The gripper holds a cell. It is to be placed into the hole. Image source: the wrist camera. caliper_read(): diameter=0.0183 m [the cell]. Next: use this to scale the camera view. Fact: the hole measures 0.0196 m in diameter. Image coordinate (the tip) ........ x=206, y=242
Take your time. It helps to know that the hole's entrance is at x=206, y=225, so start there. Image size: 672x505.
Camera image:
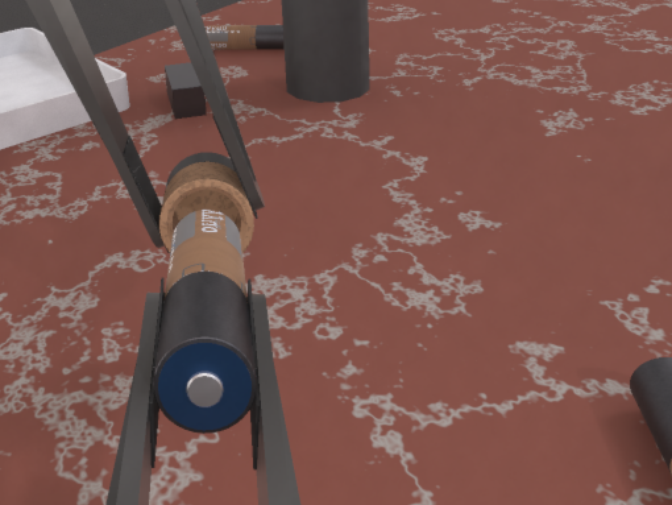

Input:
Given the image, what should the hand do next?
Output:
It's lined up and straight, so slide it straight in.
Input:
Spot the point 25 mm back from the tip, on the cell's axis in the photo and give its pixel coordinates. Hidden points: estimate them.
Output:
x=206, y=284
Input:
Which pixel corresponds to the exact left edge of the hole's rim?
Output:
x=172, y=224
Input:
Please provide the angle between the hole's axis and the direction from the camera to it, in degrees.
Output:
21 deg
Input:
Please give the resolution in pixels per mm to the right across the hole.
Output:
3.5
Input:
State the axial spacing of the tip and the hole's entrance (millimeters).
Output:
12.3 mm
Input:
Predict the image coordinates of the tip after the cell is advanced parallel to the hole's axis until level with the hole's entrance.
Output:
x=206, y=225
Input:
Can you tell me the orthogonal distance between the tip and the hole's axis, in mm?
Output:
0.0 mm
